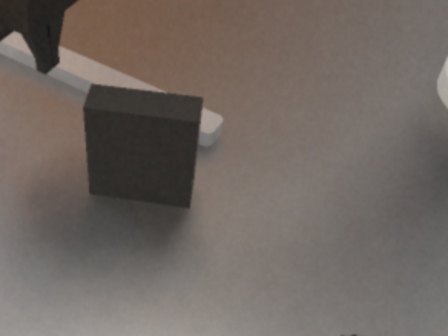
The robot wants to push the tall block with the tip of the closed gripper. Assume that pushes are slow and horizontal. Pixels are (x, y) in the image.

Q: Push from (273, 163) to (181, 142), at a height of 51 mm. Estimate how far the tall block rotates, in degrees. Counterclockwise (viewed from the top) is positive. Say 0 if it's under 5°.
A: 0
